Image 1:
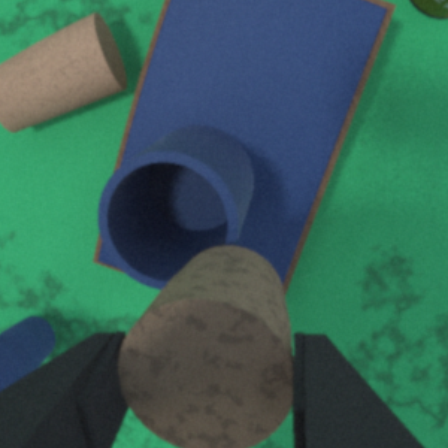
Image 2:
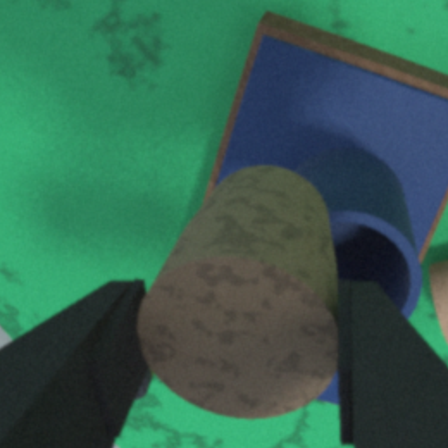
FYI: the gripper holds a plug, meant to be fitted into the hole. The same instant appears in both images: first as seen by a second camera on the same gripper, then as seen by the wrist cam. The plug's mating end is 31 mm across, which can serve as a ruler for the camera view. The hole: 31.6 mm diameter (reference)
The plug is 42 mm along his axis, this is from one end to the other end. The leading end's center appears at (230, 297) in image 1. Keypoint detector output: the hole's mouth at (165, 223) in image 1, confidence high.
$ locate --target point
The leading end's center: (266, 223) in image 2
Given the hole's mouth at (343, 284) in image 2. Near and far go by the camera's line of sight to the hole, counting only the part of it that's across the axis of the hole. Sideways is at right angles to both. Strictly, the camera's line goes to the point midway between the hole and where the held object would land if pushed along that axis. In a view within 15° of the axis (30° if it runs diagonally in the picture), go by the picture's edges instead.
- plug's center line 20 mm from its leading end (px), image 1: (220, 330)
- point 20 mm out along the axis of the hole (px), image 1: (145, 252)
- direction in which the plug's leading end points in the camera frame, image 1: [-0.05, -0.27, 0.96]
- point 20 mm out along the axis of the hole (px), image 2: (342, 331)
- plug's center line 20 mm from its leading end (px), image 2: (254, 272)
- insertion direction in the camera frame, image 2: [-0.04, -0.33, 0.94]
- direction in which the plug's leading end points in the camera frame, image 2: [-0.04, -0.39, 0.92]
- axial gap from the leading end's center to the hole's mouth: 5.0 mm
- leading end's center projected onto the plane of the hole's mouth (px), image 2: (269, 214)
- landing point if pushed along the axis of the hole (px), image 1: (232, 288)
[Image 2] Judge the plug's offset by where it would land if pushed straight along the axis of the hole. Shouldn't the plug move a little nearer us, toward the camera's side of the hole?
No
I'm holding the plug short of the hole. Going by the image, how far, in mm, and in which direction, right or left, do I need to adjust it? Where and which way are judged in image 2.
18.5 mm, right
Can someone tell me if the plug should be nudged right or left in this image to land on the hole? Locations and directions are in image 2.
It should be nudged right.
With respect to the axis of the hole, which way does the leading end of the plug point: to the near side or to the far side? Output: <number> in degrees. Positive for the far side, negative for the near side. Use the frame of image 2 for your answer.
-3.6
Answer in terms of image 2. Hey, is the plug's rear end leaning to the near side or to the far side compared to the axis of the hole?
far side
